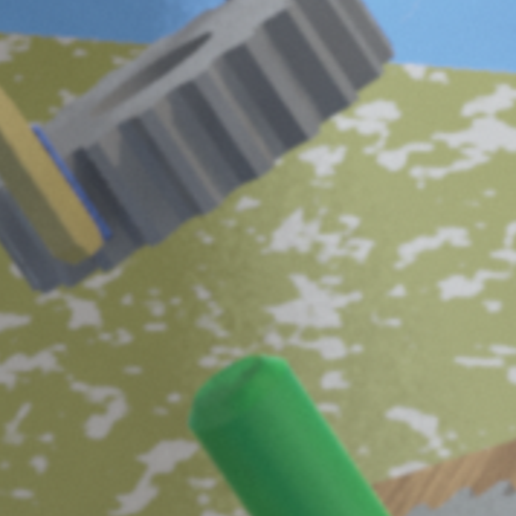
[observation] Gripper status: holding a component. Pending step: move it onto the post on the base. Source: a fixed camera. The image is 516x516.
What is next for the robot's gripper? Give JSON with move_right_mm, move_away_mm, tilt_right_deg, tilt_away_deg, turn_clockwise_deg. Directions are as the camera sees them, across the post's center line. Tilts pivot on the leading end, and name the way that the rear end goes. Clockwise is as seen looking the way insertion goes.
{"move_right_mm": -12.2, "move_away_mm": 9.3, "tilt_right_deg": 0, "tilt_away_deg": -7, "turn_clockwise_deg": 0}
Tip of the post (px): [227, 380]
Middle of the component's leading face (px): [213, 168]
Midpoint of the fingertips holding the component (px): [195, 145]
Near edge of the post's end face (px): [234, 391]
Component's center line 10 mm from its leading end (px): [164, 95]
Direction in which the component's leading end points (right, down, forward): [0.56, 0.83, 0.08]
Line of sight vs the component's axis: 81 degrees
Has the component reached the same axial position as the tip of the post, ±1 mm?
No
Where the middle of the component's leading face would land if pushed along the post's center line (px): [329, 342]
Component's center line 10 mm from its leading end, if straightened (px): [165, 96]
